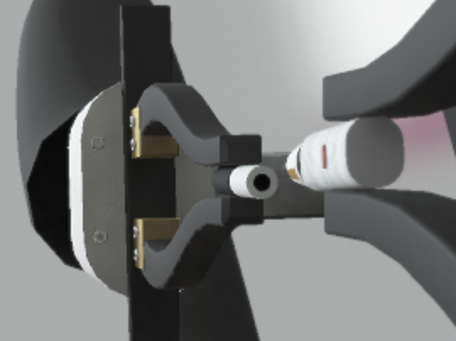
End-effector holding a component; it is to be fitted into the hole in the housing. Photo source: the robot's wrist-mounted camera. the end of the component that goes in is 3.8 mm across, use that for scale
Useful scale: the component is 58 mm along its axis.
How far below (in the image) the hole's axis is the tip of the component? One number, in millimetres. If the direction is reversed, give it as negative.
-3

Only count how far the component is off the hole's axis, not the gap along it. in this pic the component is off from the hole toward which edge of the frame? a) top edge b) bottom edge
a

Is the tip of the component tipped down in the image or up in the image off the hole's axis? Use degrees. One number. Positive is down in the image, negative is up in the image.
3

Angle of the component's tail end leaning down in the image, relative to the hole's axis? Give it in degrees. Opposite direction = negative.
-3

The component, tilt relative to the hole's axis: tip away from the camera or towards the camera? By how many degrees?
6° away

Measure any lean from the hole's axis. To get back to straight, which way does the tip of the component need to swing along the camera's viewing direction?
Toward the camera
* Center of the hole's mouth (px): (262, 182)
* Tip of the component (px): (290, 168)
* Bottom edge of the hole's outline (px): (261, 191)
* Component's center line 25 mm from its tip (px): (319, 162)
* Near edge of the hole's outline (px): (253, 182)
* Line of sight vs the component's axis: 12°
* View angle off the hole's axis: 17°
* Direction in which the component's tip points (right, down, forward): [-0.12, 0.02, 0.99]
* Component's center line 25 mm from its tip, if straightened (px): (334, 169)
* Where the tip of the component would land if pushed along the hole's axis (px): (256, 168)
